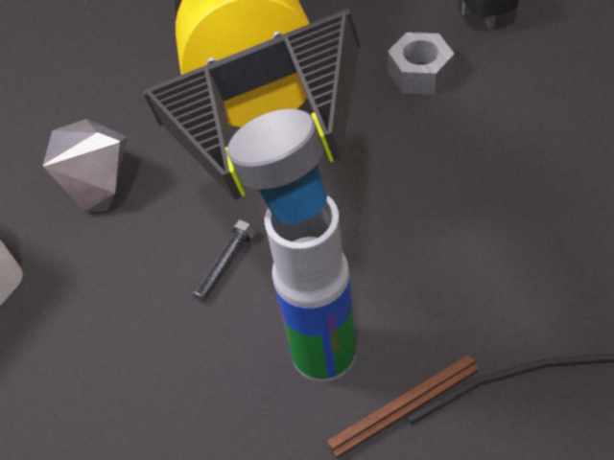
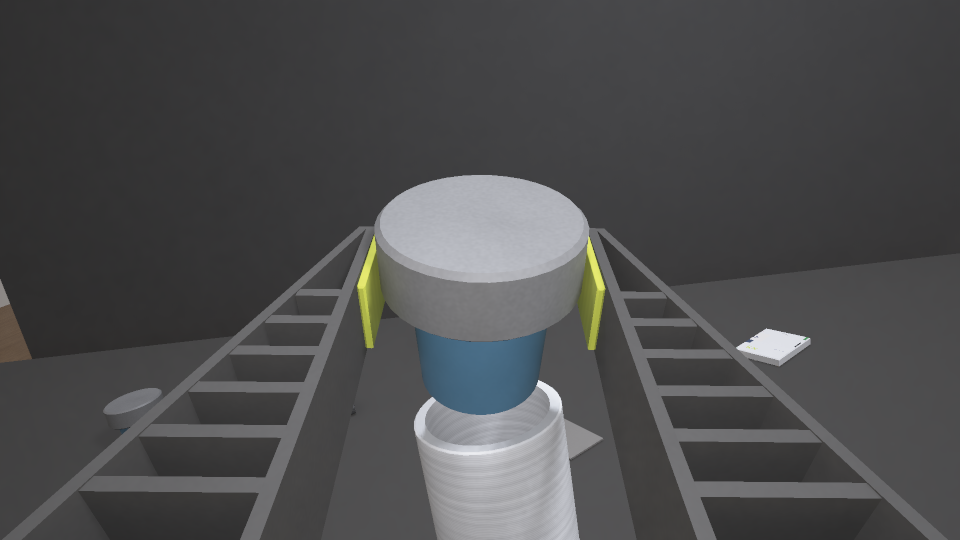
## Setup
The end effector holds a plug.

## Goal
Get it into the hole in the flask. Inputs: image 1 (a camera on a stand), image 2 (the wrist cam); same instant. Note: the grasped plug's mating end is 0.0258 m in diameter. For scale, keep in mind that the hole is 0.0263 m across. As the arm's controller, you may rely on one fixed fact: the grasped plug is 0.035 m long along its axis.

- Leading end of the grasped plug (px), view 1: (299, 204)
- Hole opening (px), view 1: (301, 217)
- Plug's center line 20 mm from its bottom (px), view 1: (283, 166)
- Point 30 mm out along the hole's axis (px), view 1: (294, 172)
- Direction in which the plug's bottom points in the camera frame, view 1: [0.31, 0.74, 0.59]
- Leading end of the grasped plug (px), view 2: (480, 369)
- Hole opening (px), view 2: (487, 408)
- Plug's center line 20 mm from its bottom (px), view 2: (481, 290)
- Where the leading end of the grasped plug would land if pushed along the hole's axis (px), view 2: (487, 408)
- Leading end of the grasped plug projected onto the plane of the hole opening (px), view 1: (301, 217)

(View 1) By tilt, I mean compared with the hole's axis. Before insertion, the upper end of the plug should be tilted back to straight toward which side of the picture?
Right

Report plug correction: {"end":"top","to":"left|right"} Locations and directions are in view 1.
{"end":"top","to":"right"}

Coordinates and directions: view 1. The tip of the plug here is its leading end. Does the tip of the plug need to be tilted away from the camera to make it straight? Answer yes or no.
yes

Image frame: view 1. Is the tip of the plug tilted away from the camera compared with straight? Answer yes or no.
no

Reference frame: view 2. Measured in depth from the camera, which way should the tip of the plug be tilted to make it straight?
Toward the camera
